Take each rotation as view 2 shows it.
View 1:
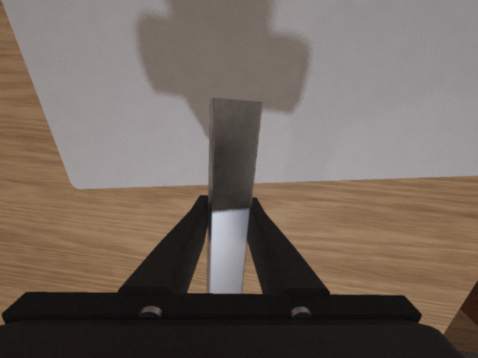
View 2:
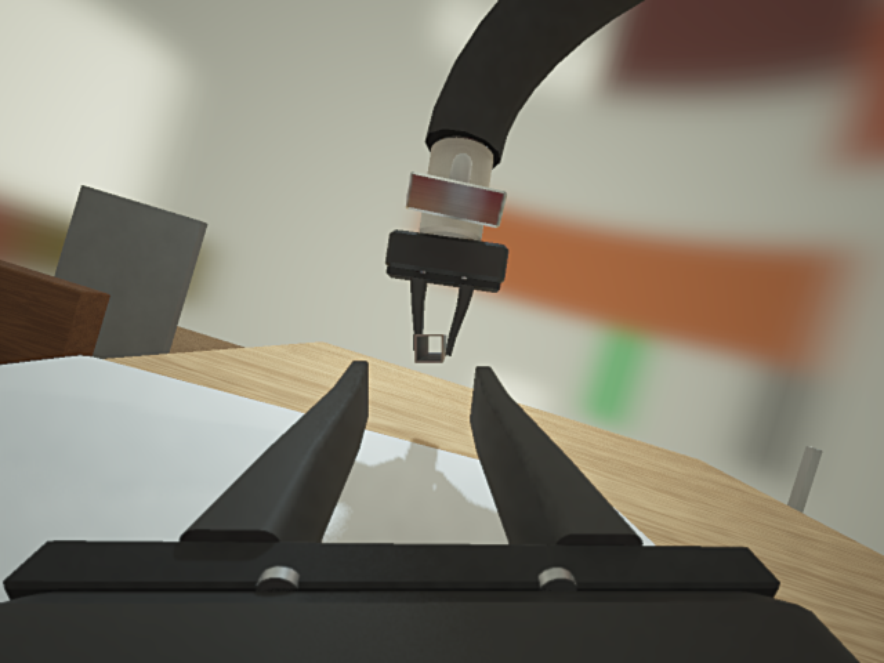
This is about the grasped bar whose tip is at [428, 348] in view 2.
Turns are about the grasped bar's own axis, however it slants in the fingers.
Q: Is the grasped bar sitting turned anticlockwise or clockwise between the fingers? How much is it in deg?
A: 8.7 degrees anticlockwise
